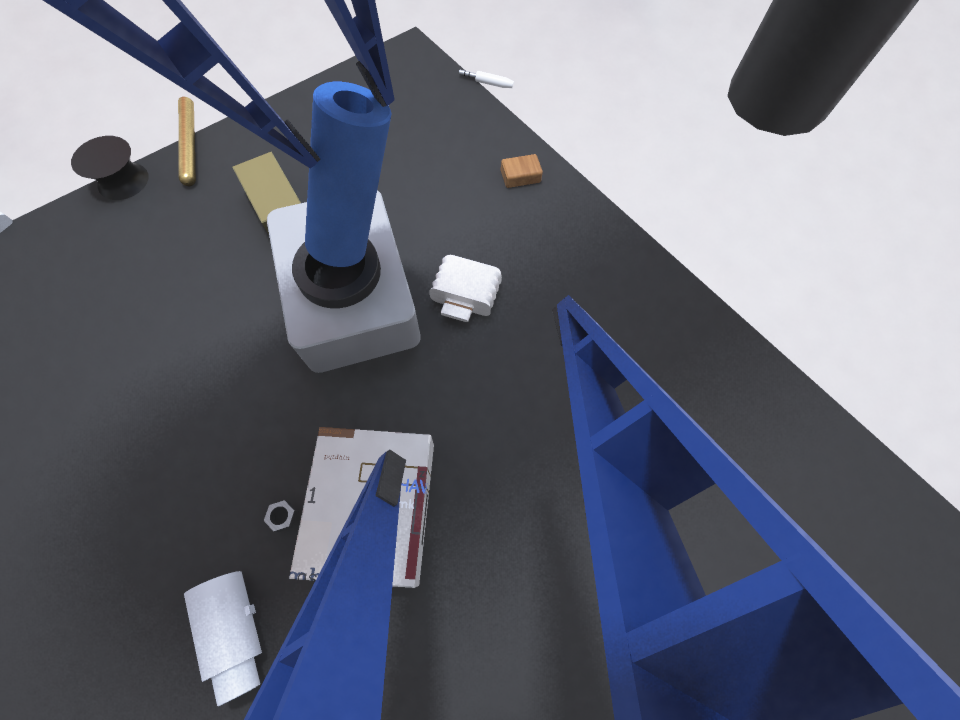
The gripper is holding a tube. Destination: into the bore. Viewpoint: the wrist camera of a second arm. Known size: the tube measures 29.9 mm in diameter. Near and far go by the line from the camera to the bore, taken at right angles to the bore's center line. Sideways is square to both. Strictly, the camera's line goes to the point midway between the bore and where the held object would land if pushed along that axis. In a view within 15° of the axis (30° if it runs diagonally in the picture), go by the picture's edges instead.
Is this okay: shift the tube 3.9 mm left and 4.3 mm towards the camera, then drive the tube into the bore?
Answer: Not yet. Swing the tube's upper end 21.5° left and 4.8° towards the camera, pivoting on its bottom. Then make that move, and push it straight in.
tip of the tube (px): x=335, y=245
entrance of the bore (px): x=335, y=263
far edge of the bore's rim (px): x=325, y=240
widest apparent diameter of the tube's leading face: 61 px
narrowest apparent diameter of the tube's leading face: 40 px
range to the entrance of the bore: 26.6 cm
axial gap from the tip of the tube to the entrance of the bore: 7.4 mm
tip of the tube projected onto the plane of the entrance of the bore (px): x=339, y=254
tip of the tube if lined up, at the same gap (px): x=331, y=254
